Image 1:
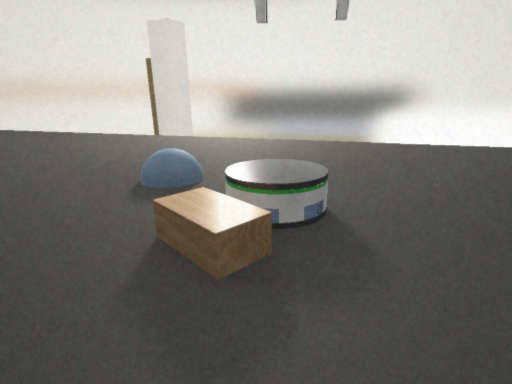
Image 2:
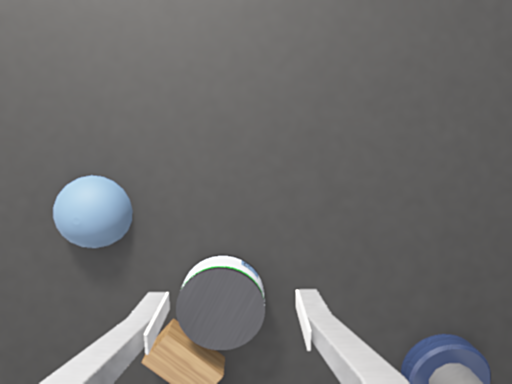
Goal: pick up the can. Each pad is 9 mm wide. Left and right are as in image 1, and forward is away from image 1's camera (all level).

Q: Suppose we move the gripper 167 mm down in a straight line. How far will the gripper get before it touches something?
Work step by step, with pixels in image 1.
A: Path of the gripper's tip: (300, 20) to (296, 187)
Height above the table: 161 mm to -6 mm
After 162 mm, a finger hits the table at (325, 182).
Answer: About 162 mm
